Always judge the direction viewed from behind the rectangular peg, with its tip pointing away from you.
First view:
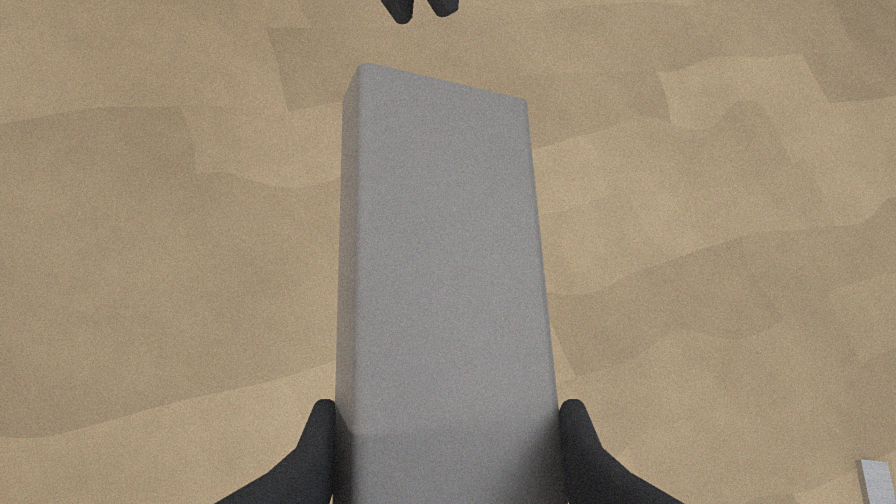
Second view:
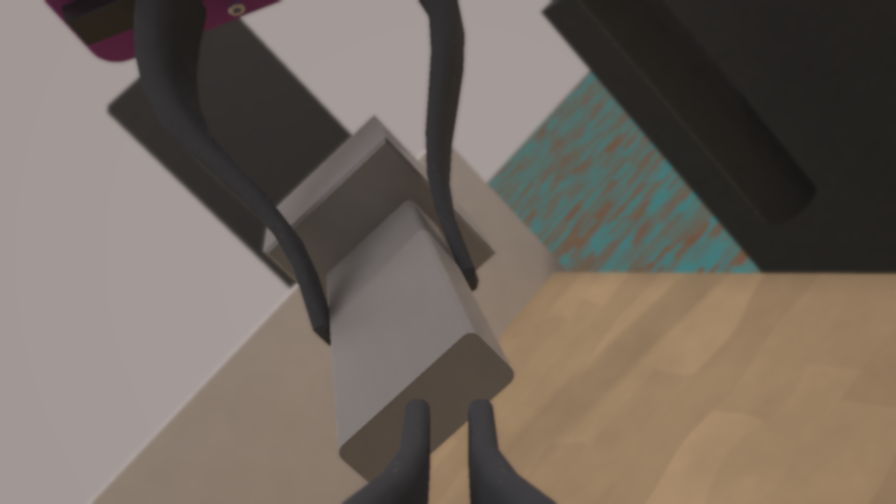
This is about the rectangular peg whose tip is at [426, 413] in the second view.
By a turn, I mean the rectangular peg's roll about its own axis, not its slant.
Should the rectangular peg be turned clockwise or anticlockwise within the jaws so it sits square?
anticlockwise

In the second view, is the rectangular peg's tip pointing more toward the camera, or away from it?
toward

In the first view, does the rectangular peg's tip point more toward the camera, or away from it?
away

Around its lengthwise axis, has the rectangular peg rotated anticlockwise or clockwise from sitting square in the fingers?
clockwise
